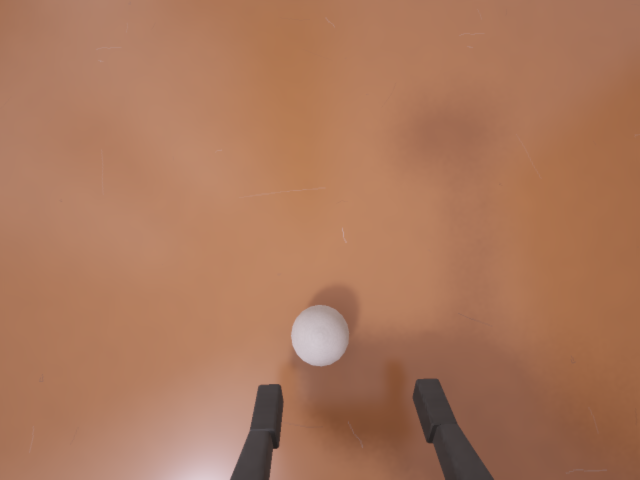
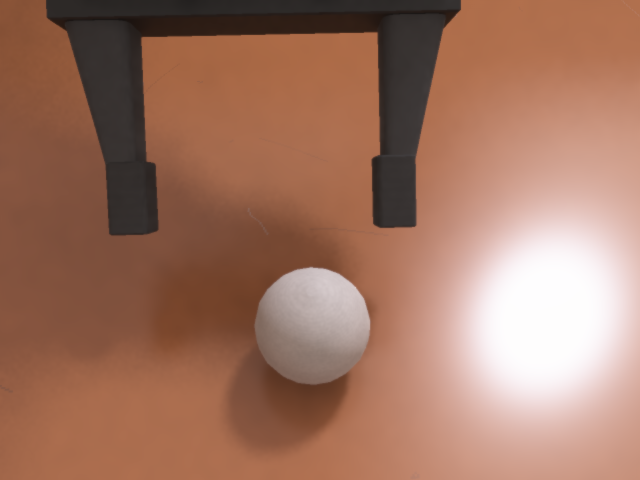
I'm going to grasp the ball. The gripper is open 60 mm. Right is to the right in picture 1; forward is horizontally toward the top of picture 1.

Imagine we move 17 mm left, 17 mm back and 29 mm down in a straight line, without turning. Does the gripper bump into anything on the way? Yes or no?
Yes
